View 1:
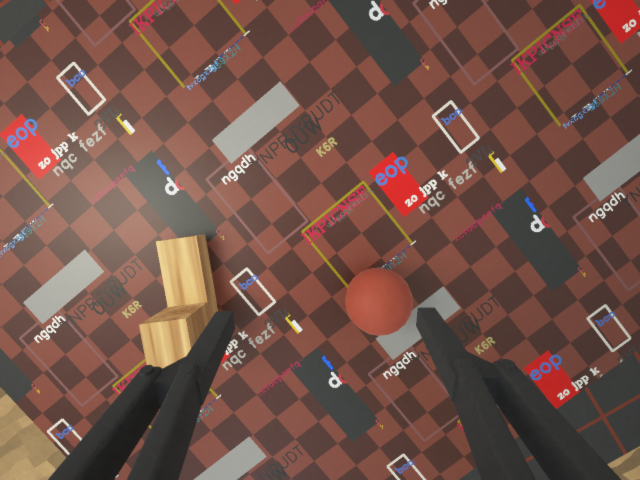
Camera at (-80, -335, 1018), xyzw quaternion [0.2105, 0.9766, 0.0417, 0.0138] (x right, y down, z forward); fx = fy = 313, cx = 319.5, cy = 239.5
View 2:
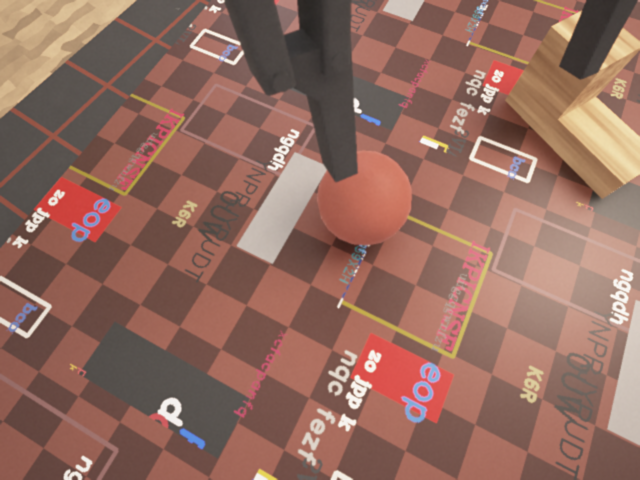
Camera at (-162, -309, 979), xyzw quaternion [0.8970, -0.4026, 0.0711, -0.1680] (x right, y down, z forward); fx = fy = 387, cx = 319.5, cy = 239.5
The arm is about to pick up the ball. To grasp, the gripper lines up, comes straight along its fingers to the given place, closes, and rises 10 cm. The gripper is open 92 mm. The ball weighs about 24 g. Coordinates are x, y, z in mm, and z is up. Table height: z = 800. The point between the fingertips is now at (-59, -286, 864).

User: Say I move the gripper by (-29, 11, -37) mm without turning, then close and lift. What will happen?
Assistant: It's held firmly, and lifts cleanly.

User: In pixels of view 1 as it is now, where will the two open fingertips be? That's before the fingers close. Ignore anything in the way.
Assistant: (300, 297) and (448, 295)

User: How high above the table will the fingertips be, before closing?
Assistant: 28 mm

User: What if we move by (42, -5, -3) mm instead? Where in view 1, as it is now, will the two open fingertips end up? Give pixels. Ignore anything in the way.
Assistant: (158, 341) and (335, 338)
